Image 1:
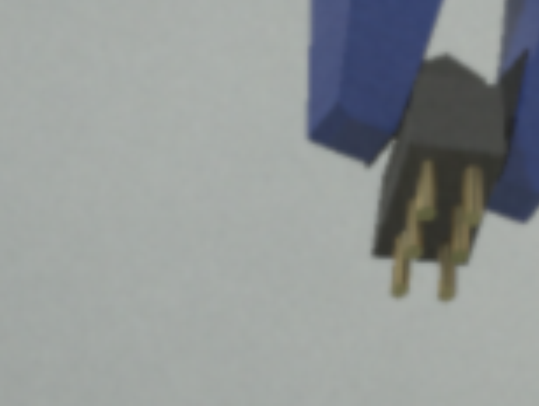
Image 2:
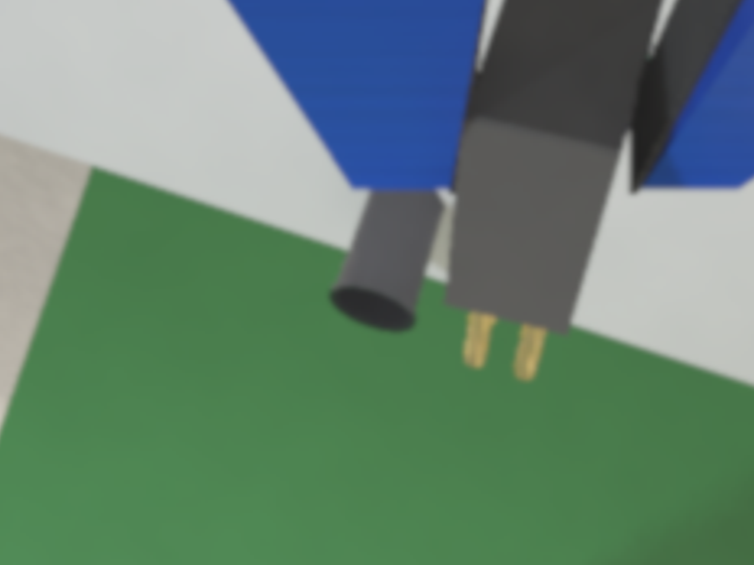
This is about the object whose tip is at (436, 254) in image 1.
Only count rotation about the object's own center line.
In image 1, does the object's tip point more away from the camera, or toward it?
Toward

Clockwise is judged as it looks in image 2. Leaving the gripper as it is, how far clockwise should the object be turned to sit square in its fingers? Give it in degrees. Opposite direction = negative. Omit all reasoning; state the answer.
-16
